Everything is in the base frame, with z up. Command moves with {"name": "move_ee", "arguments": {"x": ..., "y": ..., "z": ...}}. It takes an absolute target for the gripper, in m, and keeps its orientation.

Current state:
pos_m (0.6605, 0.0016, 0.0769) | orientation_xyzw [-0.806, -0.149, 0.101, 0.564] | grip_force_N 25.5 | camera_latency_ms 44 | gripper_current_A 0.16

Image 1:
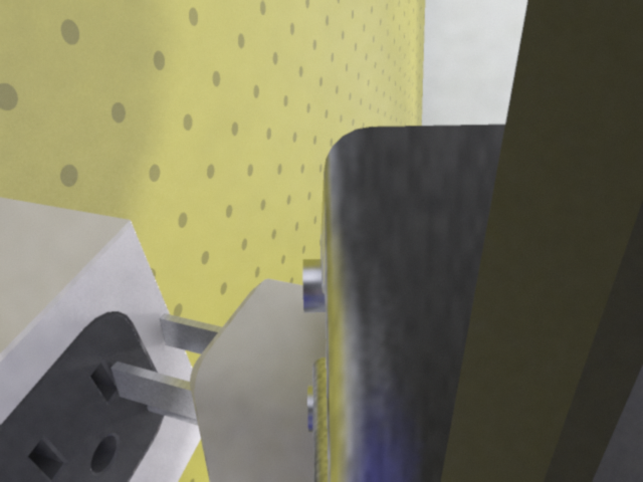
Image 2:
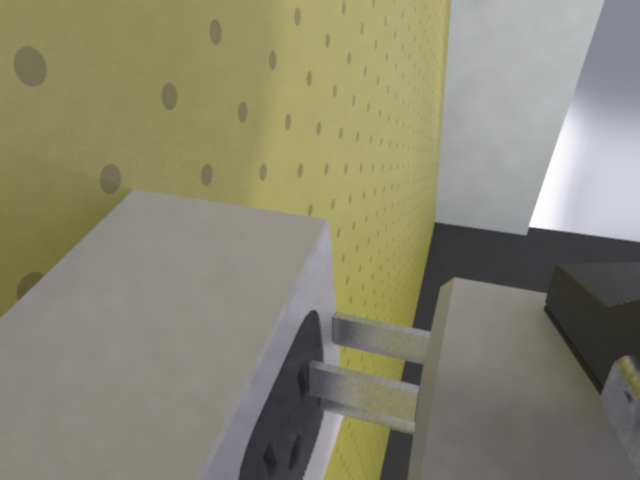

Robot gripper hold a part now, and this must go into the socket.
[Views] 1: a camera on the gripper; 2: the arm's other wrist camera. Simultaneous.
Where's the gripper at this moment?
(0.6605, 0.0016, 0.0769)

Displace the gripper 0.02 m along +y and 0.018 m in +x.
{"name": "move_ee", "arguments": {"x": 0.6785, "y": 0.0216, "z": 0.0769}}

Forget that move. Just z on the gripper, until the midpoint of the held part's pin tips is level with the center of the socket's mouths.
{"name": "move_ee", "arguments": {"x": 0.6605, "y": 0.0016, "z": 0.0768}}
